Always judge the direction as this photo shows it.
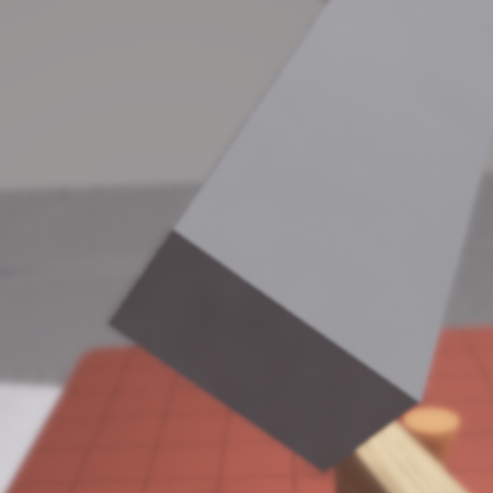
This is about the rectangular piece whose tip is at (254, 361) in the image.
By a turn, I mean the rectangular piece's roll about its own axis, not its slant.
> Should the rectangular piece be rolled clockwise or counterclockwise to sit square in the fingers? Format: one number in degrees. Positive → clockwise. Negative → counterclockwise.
4
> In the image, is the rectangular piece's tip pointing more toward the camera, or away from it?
Toward
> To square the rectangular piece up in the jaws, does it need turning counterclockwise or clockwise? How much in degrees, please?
Clockwise, 4°
